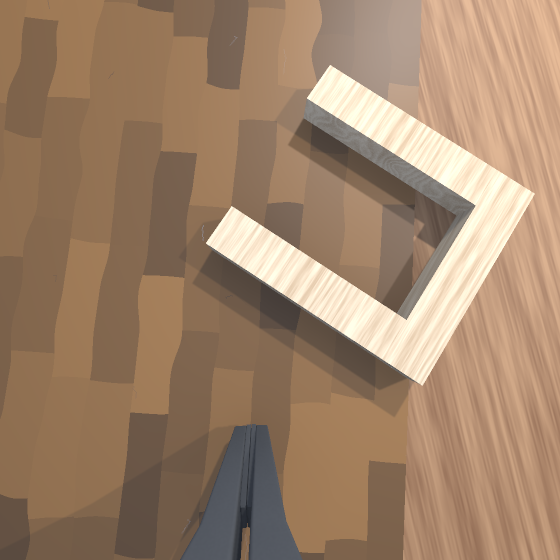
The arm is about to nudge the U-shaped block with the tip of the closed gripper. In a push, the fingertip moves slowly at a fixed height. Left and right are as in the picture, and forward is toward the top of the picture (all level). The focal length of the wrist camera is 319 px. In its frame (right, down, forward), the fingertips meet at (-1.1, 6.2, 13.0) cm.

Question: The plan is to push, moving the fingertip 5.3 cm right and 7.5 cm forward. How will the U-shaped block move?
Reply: It slides along with almost no turn.

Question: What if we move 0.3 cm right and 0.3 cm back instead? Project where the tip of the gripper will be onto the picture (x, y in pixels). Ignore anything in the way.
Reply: (258, 441)
